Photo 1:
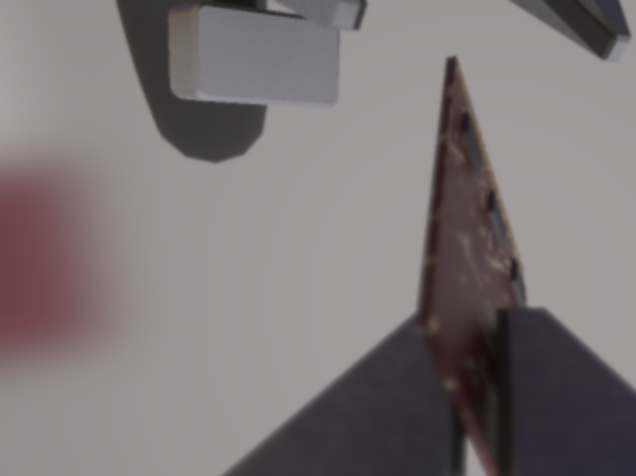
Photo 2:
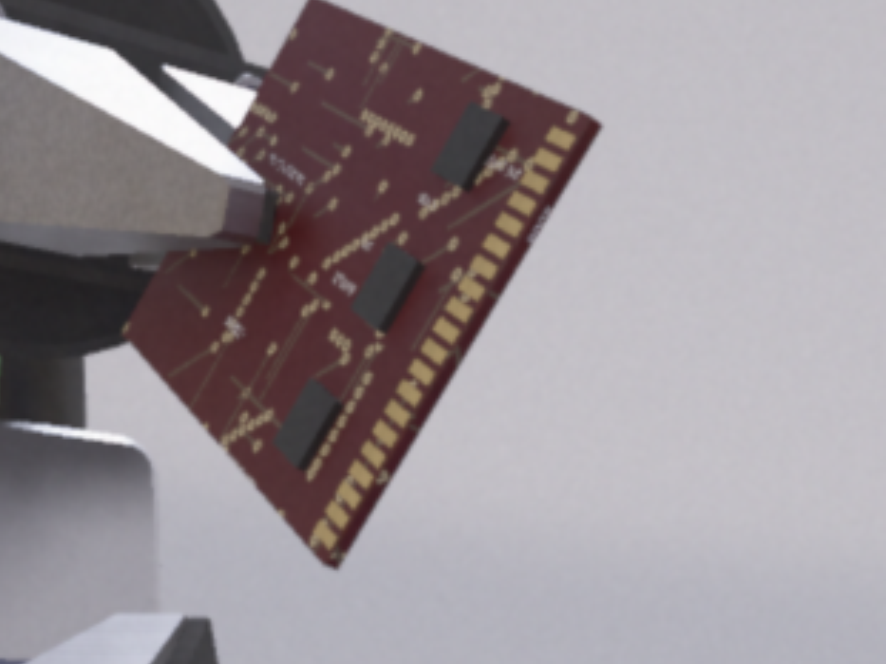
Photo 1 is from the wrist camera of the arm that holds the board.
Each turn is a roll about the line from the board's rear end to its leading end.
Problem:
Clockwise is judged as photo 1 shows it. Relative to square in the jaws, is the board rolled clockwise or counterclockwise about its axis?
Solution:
counterclockwise
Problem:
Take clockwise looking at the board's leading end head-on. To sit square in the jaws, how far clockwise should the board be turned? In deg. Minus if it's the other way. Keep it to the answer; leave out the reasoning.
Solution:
-16
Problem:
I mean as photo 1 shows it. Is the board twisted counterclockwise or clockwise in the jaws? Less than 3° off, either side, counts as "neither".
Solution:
counterclockwise
